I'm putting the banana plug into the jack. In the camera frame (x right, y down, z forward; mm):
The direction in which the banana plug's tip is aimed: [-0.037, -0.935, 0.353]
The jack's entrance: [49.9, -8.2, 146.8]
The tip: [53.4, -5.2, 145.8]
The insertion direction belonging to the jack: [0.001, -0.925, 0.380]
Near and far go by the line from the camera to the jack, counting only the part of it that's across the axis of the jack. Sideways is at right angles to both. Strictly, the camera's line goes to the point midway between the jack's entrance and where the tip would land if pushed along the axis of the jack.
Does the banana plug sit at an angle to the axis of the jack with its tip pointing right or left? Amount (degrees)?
left, 1.4°

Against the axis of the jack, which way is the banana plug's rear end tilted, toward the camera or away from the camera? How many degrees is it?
away, 2.3°

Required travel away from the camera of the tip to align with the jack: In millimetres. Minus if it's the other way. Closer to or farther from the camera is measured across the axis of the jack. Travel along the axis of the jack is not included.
-1.4

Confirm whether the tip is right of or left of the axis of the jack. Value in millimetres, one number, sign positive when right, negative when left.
3.2
